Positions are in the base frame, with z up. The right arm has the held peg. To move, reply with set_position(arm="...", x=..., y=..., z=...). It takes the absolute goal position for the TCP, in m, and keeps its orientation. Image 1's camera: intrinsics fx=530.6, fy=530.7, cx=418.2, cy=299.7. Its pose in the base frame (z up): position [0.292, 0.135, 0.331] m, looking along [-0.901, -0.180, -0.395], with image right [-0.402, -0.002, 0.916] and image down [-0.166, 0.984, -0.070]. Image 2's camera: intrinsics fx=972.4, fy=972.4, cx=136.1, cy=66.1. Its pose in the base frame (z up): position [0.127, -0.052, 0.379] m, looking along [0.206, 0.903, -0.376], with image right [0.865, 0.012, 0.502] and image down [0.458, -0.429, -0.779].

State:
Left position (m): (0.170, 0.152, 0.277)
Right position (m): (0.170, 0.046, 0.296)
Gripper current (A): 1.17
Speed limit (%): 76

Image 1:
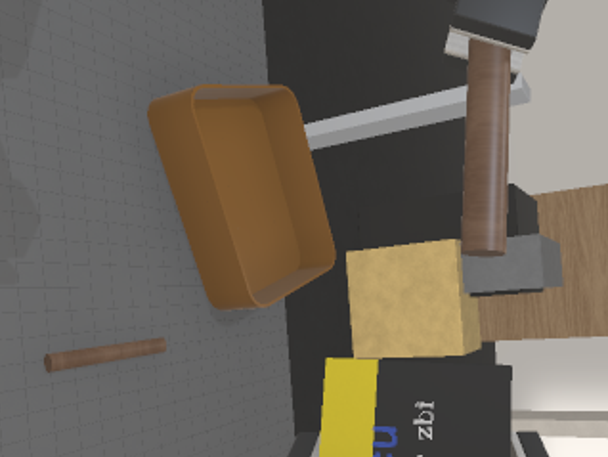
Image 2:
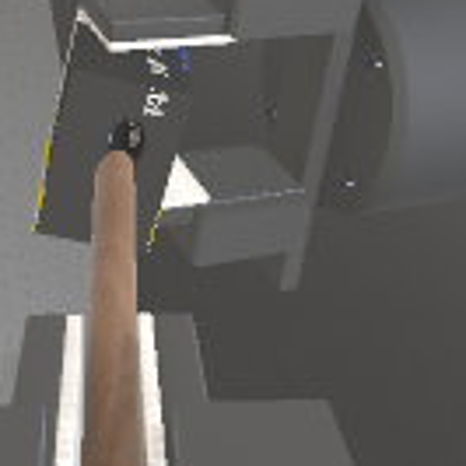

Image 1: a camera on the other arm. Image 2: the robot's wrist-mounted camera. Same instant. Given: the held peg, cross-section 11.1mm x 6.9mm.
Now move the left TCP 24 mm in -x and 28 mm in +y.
set_position(arm="left", x=0.146, y=0.180, z=0.277)
